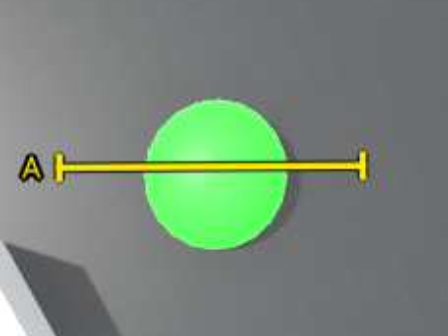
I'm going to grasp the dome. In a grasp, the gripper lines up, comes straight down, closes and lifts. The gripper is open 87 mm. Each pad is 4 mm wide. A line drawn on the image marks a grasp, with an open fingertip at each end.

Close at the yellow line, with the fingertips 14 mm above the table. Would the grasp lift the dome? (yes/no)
no
